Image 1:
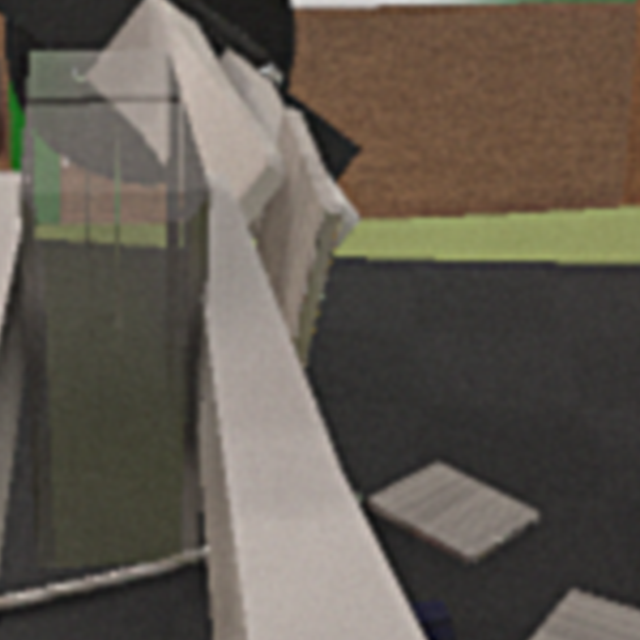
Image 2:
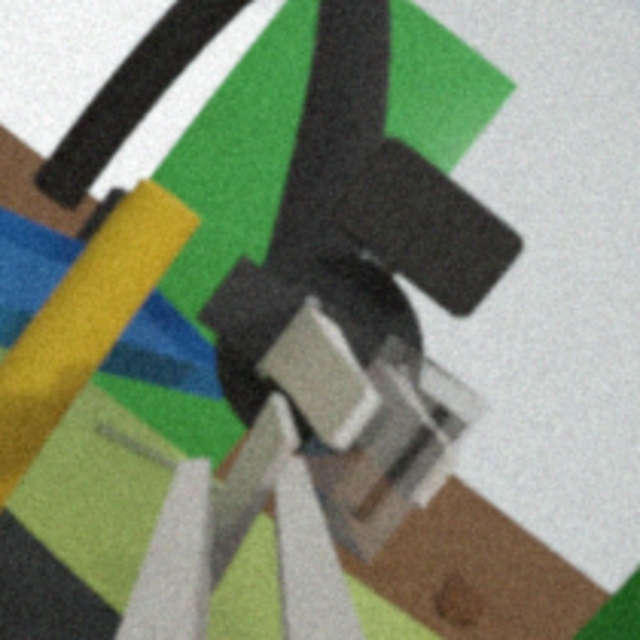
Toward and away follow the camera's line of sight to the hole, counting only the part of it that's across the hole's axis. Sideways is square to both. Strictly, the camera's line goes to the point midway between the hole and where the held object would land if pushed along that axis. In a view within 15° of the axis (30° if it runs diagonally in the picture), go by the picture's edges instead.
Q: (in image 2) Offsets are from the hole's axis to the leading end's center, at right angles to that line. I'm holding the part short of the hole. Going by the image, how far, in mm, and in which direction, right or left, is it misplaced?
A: 23 mm, left
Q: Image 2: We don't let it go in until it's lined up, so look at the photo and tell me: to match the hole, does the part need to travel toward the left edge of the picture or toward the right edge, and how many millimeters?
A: Toward the right edge, 23 mm
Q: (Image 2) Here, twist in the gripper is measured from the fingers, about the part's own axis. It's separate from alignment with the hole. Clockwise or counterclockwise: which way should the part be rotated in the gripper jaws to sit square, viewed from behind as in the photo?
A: Counterclockwise
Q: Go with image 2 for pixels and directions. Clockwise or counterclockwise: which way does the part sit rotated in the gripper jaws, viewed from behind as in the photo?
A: Clockwise
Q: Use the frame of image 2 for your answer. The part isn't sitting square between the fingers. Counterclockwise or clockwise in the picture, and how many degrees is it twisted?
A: Clockwise, 30°
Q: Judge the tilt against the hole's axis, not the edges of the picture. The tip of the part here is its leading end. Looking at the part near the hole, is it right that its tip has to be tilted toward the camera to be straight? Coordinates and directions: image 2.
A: Yes
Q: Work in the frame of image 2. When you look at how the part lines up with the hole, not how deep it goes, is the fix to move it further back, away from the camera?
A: Yes
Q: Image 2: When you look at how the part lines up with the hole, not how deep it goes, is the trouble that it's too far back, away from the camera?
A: No
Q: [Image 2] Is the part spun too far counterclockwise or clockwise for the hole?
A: Counterclockwise
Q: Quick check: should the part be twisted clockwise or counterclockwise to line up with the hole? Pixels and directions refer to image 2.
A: clockwise
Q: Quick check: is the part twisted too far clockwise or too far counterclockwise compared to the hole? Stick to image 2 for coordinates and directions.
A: counterclockwise
